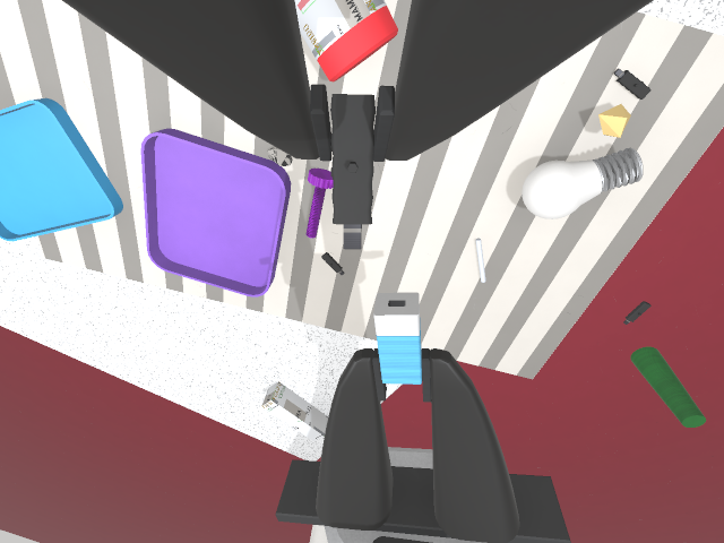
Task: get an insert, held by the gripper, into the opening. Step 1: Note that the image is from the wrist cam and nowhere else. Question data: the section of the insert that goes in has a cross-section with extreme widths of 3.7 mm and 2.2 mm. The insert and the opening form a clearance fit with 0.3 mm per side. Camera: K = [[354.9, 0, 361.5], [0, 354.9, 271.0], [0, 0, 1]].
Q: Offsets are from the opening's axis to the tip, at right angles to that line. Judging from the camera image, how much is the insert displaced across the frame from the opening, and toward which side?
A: 8.5 mm toward the left
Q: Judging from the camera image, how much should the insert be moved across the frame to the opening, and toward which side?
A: 8.5 mm toward the right
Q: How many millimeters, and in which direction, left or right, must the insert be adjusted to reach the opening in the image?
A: 8.5 mm, right
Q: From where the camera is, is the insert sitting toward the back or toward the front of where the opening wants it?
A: front
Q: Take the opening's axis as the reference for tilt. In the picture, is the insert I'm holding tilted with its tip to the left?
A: Yes
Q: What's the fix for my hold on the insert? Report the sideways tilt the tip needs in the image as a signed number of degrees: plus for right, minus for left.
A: 8°
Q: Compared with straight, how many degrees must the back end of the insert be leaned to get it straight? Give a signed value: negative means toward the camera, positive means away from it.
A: -8°
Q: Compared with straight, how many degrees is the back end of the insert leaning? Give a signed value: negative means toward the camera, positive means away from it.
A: +8°
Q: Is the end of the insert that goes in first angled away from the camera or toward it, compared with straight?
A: toward
